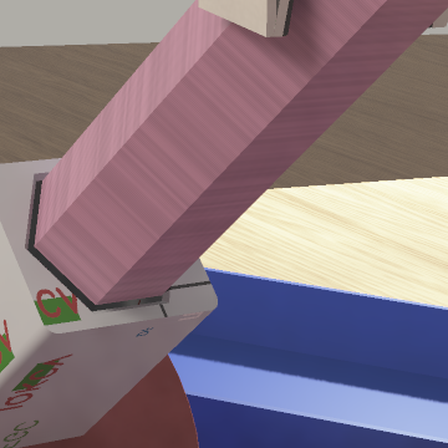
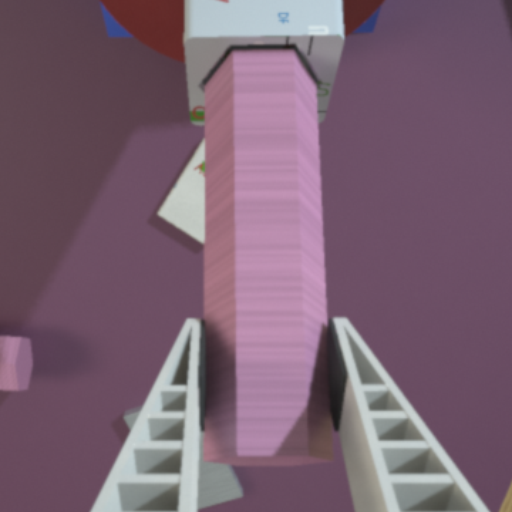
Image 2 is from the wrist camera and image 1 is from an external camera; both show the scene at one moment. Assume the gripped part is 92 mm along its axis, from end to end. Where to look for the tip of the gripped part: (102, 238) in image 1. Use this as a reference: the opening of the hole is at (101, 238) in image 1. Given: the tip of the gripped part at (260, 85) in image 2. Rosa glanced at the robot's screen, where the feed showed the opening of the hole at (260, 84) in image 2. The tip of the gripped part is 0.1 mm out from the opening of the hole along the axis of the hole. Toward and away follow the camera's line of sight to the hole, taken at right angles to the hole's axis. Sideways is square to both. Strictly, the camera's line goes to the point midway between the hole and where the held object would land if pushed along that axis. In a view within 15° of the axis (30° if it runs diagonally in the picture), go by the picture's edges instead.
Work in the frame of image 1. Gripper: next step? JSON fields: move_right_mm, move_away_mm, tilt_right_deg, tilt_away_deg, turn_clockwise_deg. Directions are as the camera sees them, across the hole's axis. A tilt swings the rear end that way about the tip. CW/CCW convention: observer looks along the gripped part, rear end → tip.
{"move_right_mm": 0.0, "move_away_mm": 0.0, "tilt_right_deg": 0, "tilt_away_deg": 0, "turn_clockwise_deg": 0}
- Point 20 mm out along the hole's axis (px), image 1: (160, 174)
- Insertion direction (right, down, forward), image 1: [-0.48, 0.49, 0.73]
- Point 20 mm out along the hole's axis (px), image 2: (261, 156)
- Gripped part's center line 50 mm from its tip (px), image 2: (264, 274)
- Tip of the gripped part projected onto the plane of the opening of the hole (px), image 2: (260, 85)
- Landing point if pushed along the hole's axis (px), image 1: (101, 238)
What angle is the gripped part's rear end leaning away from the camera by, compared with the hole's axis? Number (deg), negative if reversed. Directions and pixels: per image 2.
0
